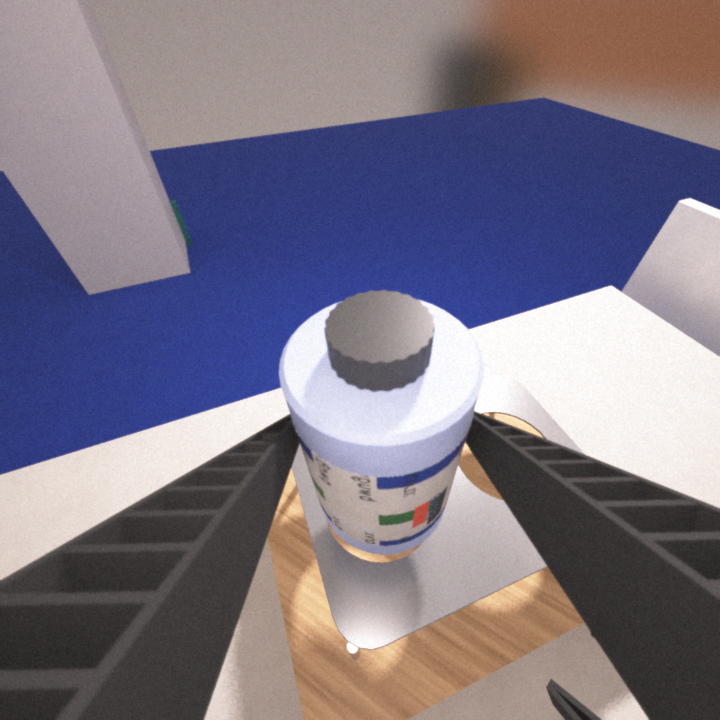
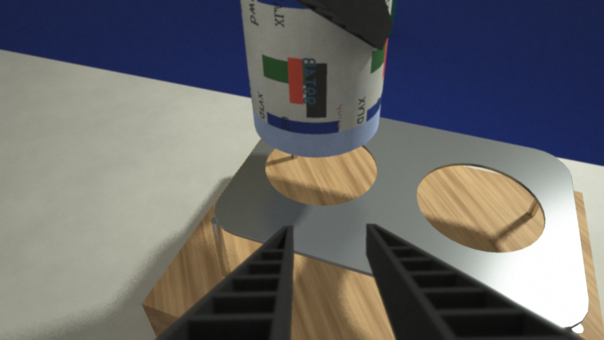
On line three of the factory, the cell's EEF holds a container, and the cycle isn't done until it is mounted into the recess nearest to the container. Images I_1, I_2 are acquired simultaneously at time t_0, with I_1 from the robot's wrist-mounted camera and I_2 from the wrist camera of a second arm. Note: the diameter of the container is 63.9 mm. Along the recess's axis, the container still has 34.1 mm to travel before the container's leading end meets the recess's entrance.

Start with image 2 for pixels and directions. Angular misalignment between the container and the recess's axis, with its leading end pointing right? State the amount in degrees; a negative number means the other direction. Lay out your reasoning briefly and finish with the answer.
Leading end at (316, 122)
50 mm back along its center line: (315, 28)
If it were straight, that would be at (318, 29)
The difference has a component of 2.9 px left
At about 2.25 px/mm, that's 2.9 / 2.25 = 1.3 mm
Its tail end leans asin(1.3 / 50) = 1° that way, so its leading end points right
Final answer: 1
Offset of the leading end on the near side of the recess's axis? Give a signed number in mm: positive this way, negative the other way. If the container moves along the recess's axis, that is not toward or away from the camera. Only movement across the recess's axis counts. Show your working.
Image 2: leading end at (316, 122), recess at (321, 165)
Image 1: leading end at (382, 487), recess at (379, 501)
Let g be the gap along the axis, d the offset away from image 2's camera, and s the offset to the right in image 2
s ≈ -3.5 mm
In image 2 it looks 22.2 mm out along the axis: 0.75 g + 0.66 d + 0.01 s = 22.2
In image 1 it looks 1.2 mm across the axis (right is positive): -0.7 d + 0.72 s = 1.2
Solving: g = 34.3 mm, d = -5.3 mm
Final answer: 5.3
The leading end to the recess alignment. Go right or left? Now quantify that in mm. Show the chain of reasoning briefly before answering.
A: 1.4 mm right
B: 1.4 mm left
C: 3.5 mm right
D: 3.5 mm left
Leading end at (316, 122), recess at (321, 165)
Gap along the axis ≈ 34.1 mm
Pushed straight in, it lands at (314, 171)
Its miss has a component of 6.1 px left
Scale that way ≈ 1.73 px/mm
Offset = 6.1 / 1.73 = 3.5 mm
Final answer: C
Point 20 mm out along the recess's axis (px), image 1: (380, 487)
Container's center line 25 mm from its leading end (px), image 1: (381, 464)
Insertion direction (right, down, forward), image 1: [0.02, 0.68, 0.74]
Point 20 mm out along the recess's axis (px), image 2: (322, 137)
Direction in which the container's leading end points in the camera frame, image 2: [0.02, 0.77, 0.64]
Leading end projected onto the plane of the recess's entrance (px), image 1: (380, 512)
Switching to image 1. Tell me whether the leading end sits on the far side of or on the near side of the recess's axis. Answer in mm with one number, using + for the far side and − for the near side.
-6.3
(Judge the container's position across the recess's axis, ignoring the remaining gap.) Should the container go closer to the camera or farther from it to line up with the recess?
Farther
